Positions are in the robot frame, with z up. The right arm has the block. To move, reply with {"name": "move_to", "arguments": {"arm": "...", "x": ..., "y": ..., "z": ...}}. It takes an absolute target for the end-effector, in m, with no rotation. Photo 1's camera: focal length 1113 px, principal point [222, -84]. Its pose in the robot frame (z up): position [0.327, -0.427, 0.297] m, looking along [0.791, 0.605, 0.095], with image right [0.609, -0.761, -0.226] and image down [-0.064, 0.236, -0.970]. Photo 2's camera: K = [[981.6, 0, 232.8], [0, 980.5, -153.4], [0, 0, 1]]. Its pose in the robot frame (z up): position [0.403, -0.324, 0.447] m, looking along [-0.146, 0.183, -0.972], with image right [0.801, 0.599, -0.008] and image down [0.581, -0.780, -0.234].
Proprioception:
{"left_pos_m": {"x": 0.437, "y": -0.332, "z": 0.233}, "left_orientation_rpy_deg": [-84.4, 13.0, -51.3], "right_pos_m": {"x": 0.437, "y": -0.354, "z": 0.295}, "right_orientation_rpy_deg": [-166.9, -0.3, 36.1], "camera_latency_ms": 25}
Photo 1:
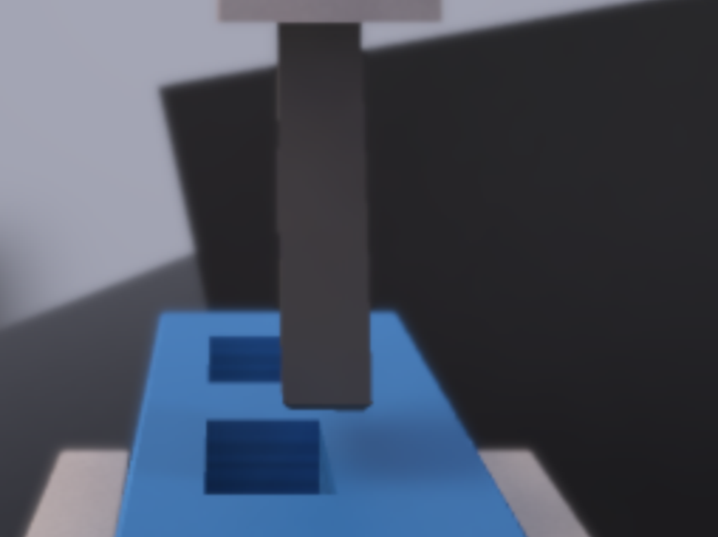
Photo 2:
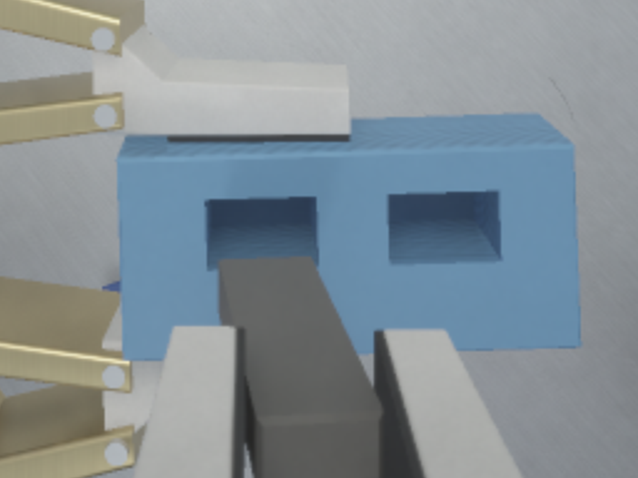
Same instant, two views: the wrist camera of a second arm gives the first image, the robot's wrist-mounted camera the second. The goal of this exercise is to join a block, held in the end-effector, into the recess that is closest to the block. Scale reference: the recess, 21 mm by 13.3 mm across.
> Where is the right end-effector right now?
{"x": 0.437, "y": -0.354, "z": 0.295}
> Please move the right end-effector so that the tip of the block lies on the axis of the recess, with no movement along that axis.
{"name": "move_to", "arguments": {"arm": "right", "x": 0.433, "y": -0.349, "z": 0.296}}
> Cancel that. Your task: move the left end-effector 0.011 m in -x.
{"name": "move_to", "arguments": {"arm": "left", "x": 0.426, "y": -0.332, "z": 0.233}}
